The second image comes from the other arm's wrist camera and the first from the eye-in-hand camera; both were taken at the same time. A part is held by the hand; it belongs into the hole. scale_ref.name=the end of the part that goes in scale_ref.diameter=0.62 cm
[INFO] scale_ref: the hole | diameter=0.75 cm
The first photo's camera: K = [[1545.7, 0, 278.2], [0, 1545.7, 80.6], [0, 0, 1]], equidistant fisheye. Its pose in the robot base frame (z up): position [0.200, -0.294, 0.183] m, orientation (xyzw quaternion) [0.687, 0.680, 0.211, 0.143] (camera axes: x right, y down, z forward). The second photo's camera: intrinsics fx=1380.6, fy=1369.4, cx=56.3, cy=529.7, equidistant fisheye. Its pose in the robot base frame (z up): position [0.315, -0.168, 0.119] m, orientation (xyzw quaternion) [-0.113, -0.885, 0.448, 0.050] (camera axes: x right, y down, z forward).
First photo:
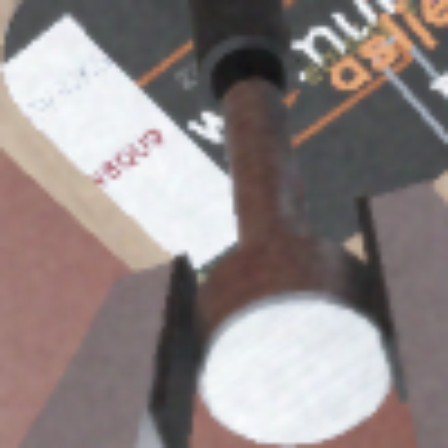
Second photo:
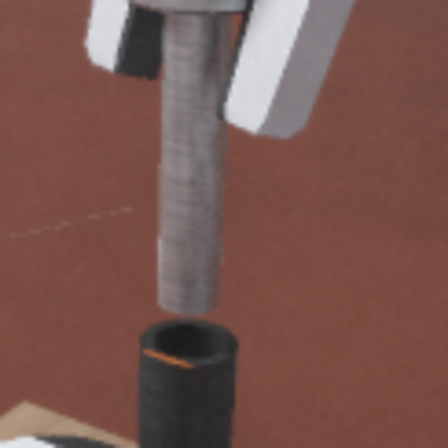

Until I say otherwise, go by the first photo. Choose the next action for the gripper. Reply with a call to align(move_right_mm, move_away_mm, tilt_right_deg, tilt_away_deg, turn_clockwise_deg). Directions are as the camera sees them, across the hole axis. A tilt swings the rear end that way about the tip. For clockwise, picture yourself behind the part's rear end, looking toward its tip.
align(0.0, -0.3, 0, 0, 0)
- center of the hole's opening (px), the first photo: (248, 80)
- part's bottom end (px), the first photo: (253, 107)
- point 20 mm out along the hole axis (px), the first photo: (267, 193)
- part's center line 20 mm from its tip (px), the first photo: (273, 227)
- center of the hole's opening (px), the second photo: (188, 341)
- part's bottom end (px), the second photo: (188, 300)
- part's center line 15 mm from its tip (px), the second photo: (193, 161)
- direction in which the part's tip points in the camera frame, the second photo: [0.01, 0.80, 0.59]
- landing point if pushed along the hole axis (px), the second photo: (186, 342)
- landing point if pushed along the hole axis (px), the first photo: (249, 83)
